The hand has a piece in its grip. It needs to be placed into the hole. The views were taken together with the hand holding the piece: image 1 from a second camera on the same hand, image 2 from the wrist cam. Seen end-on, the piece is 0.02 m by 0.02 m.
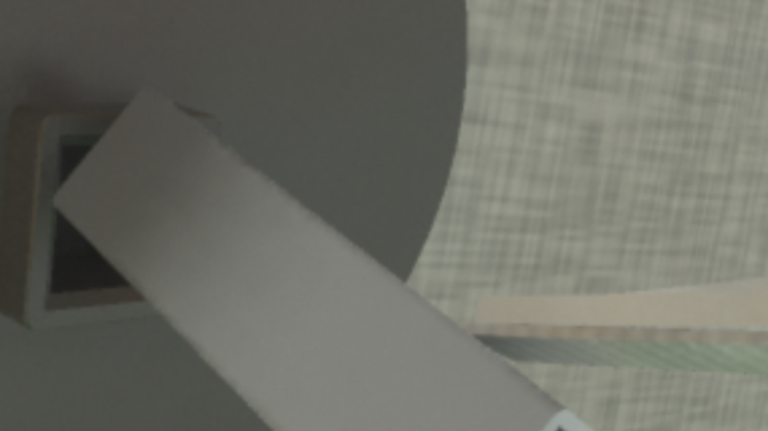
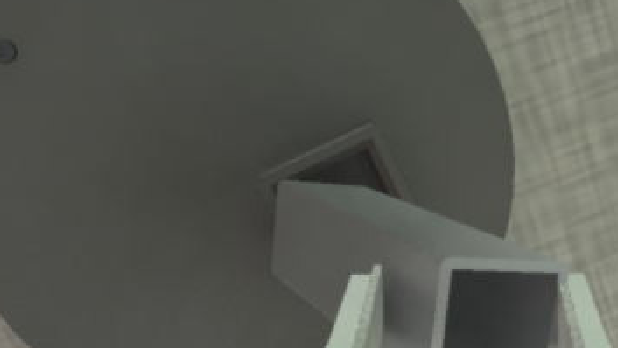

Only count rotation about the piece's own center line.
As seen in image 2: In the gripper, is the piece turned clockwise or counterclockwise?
clockwise
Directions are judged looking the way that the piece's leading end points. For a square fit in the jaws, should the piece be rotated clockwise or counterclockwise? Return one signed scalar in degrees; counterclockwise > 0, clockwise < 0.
8.1
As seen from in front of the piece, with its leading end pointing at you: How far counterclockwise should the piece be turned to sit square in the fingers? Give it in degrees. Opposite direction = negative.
-8.1
